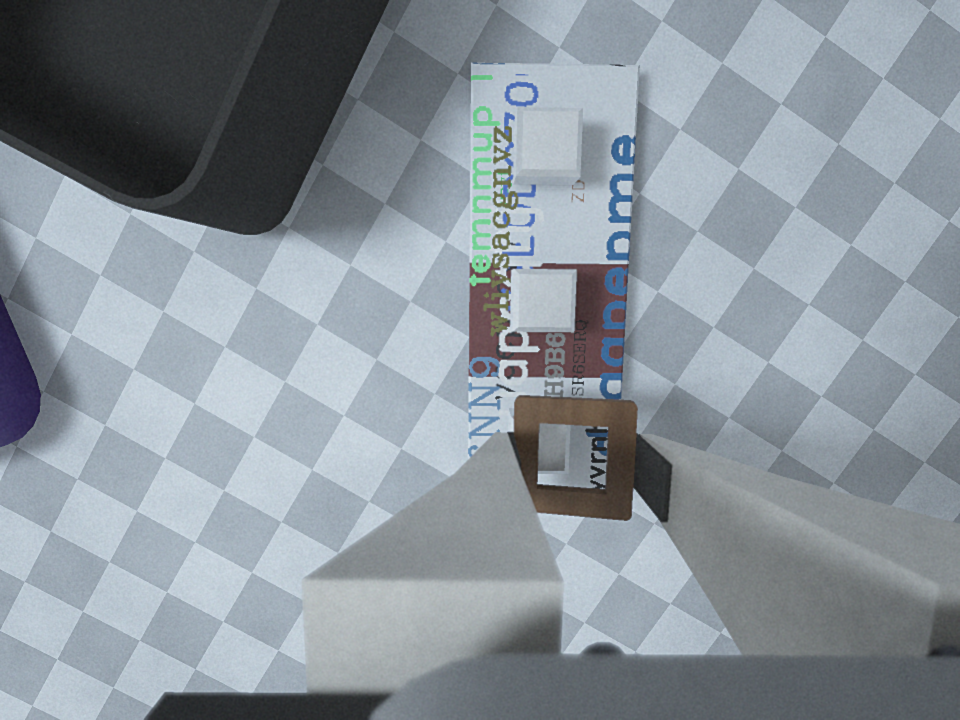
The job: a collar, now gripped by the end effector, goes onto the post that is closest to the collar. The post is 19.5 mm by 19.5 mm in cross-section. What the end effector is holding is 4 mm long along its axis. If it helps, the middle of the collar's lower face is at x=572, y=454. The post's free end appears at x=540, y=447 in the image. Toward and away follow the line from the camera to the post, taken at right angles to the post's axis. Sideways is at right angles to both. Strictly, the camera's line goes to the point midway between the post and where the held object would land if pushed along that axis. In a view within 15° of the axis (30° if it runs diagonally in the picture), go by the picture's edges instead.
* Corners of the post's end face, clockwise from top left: x=516, y=422, x=566, y=423, x=564, y=471, x=515, y=470
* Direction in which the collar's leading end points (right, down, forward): [0.17, -0.11, 0.98]
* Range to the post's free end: 15.6 cm
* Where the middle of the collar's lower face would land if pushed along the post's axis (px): x=568, y=447
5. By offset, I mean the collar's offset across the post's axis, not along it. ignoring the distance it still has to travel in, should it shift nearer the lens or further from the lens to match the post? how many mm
nearer the lens, 4.3 mm
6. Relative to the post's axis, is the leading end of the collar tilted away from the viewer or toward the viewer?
Away
